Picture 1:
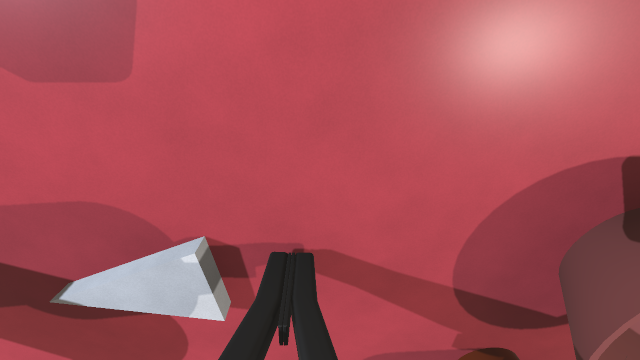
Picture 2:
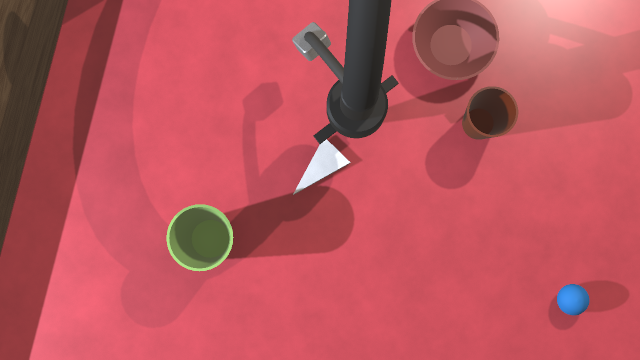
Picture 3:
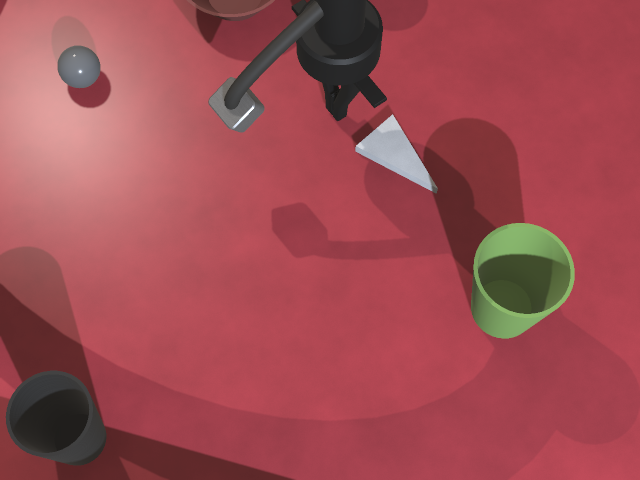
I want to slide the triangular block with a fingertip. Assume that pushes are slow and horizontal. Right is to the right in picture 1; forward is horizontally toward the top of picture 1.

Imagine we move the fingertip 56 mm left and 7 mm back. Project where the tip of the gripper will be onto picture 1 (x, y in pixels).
(184, 271)

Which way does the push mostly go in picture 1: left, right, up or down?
left

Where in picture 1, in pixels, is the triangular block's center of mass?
(162, 284)

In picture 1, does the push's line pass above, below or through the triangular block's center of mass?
Above it

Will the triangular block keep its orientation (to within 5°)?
No.
